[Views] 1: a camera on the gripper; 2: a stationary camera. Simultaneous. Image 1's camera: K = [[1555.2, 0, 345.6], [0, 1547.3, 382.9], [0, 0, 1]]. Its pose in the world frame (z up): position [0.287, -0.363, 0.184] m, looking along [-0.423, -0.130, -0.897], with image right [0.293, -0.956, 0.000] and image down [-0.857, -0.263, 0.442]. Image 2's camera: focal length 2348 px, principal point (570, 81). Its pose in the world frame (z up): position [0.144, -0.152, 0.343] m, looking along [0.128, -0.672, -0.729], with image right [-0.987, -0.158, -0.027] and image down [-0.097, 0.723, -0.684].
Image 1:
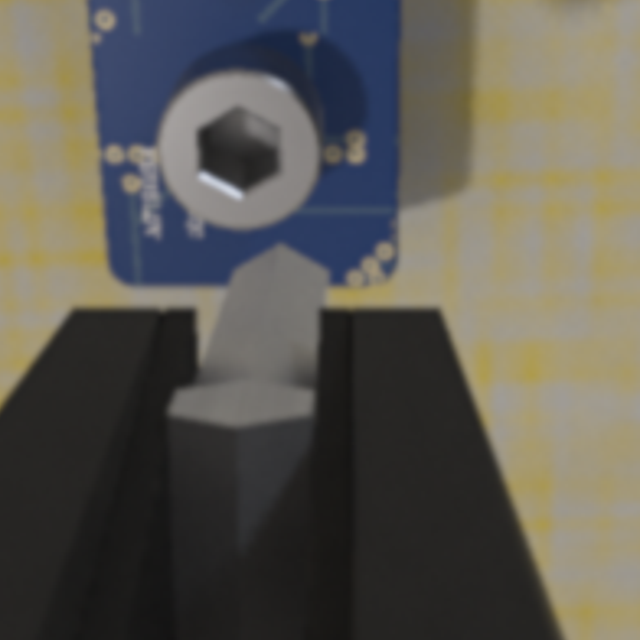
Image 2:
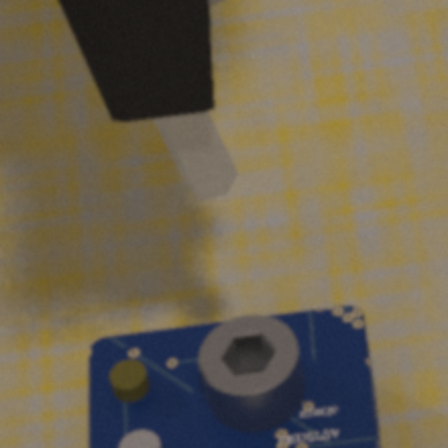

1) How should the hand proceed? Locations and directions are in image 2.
Swing the held object's tail end 10° right, pivoting on its tip. Shift the held object 5 mm to the near side. Then push it straight in.
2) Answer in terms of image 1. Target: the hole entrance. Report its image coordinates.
(239, 152)
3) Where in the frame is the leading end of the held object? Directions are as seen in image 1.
(281, 294)
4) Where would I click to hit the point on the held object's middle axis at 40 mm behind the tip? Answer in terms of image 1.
(245, 469)
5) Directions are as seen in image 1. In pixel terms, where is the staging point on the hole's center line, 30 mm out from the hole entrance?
(216, 268)
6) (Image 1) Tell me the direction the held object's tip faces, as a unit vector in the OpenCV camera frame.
[0.01, -0.28, 0.96]
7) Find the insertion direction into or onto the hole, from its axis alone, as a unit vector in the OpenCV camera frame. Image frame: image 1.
[0.00, -0.44, 0.90]
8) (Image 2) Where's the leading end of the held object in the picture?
(213, 181)
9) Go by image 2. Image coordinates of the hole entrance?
(248, 353)
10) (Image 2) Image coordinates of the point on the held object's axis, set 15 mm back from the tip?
(182, 118)
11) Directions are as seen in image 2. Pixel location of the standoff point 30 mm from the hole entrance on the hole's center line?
(223, 234)
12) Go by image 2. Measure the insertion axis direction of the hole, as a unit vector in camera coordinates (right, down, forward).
[0.03, 0.68, 0.73]
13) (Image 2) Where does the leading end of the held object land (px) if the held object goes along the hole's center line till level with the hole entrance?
(244, 326)
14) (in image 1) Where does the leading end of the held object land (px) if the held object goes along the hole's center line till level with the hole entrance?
(295, 149)
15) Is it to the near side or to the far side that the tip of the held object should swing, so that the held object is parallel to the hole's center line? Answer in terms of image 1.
near side
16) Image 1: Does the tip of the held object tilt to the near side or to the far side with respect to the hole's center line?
far side
